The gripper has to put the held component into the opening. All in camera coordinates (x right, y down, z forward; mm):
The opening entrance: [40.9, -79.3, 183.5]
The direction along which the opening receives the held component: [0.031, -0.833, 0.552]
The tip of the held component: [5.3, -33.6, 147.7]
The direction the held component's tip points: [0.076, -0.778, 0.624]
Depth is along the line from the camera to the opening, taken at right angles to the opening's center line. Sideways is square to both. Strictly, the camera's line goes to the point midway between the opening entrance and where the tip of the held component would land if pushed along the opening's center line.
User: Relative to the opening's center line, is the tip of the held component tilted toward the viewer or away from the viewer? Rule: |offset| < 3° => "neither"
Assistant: away
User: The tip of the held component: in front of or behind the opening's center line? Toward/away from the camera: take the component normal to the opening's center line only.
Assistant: in front
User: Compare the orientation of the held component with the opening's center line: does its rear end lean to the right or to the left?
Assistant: left
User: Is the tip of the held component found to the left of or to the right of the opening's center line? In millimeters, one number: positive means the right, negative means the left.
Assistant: -32.5
